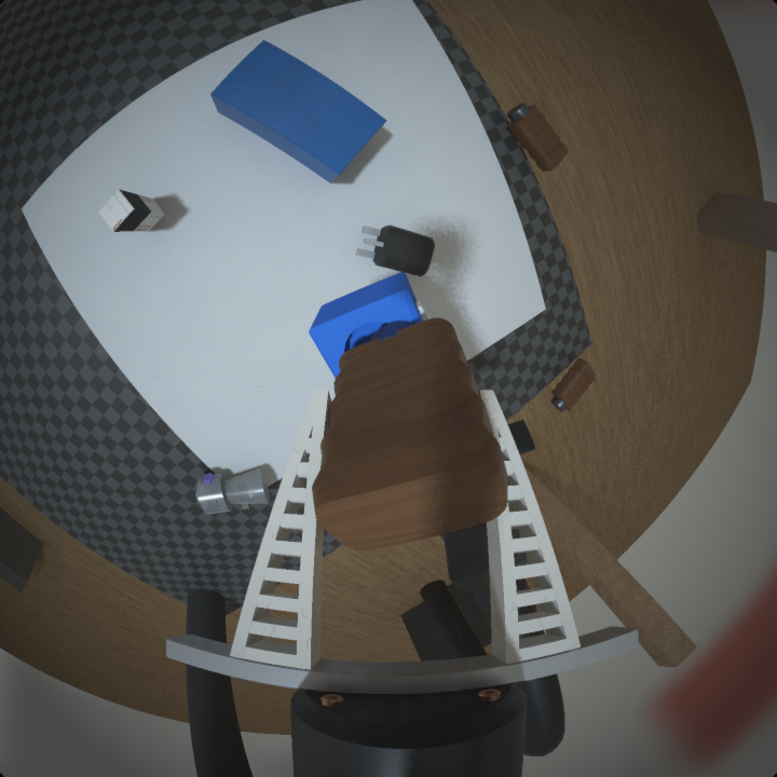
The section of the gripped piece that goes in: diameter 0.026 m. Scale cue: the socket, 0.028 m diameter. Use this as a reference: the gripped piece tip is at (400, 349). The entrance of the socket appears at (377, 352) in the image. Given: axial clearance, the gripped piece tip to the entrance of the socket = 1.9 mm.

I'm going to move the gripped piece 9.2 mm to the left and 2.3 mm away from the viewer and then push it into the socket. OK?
Yes. It's already straight, so go ahead.
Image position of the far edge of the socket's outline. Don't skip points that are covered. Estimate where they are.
(378, 380)
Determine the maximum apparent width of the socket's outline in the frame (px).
67 px
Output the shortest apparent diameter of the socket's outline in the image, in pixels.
59 px
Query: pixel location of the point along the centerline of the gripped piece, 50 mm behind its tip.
(406, 431)
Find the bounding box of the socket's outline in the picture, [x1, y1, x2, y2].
[344, 321, 411, 380]
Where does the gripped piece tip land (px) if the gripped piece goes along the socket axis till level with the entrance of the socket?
(400, 347)
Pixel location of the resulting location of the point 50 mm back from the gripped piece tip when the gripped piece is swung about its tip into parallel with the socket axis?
(405, 431)
